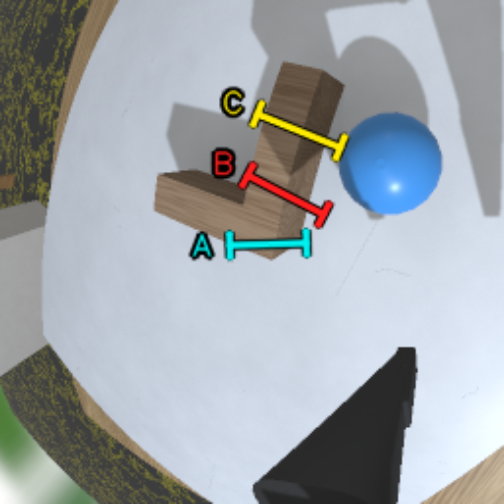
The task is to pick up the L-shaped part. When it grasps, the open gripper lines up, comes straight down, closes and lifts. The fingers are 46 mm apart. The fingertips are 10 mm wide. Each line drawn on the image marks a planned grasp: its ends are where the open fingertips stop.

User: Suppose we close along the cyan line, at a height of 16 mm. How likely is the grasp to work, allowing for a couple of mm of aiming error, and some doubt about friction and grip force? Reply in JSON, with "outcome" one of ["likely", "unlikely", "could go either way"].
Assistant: {"outcome": "unlikely"}
